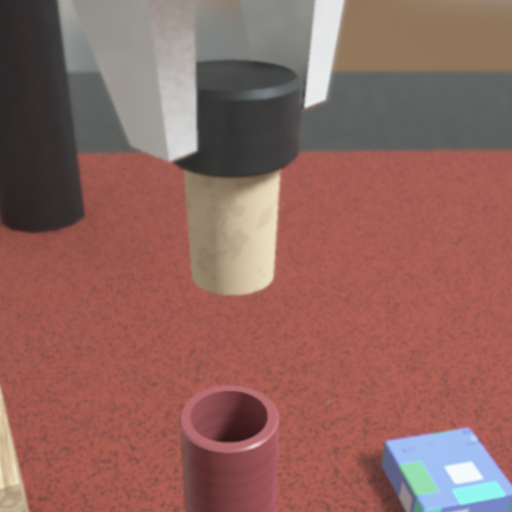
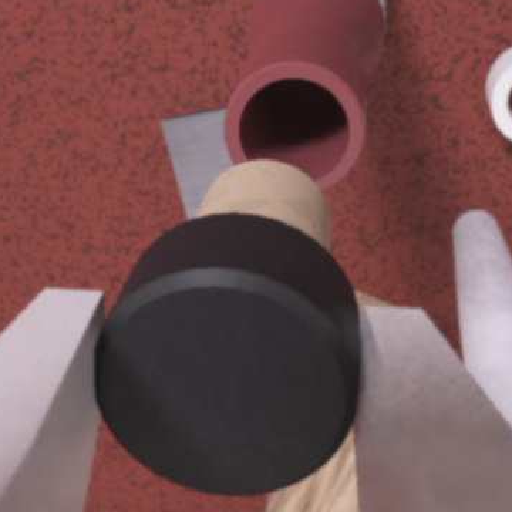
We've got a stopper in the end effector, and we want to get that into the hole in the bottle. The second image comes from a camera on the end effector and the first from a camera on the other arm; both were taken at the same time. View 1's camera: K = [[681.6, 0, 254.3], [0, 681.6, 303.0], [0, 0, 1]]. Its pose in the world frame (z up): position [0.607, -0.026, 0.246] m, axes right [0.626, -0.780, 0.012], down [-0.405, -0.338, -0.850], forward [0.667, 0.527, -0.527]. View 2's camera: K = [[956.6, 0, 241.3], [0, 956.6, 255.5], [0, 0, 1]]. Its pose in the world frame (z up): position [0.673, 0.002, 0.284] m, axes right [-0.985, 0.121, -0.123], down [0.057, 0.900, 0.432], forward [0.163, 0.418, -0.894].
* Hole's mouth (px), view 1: (229, 415)
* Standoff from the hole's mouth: 32.9 mm
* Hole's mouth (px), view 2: (293, 132)
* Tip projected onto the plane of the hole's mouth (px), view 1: (233, 415)
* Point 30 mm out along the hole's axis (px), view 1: (227, 288)
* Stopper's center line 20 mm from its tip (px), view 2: (243, 307)
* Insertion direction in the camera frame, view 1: [-0.01, 0.85, 0.53]
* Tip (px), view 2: (265, 221)
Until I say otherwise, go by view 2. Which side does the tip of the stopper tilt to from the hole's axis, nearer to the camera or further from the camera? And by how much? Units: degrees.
0.0°
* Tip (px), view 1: (232, 274)
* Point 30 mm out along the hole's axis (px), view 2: (274, 215)
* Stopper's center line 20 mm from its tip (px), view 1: (232, 166)
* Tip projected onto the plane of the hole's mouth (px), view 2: (288, 128)
